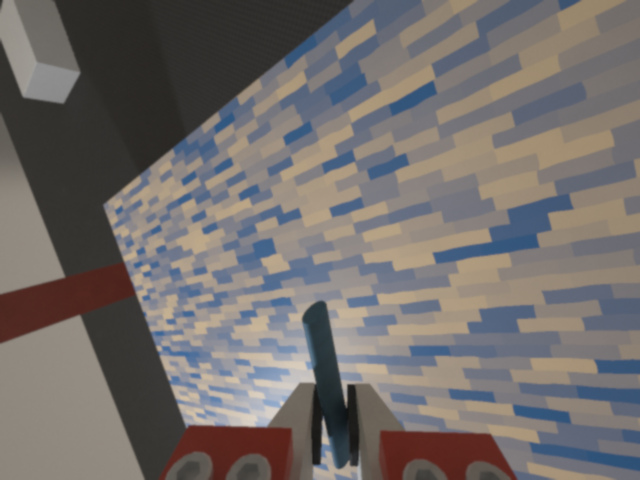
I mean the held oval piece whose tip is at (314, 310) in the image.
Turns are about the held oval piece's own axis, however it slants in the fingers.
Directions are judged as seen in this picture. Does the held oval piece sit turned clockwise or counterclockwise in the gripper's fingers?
clockwise
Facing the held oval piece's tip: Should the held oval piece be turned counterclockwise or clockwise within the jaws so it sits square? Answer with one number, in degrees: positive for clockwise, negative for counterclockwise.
-21
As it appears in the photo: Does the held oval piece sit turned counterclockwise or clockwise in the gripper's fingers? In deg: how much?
21° clockwise
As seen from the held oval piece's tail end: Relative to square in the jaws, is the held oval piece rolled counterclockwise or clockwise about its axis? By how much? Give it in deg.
21° counterclockwise
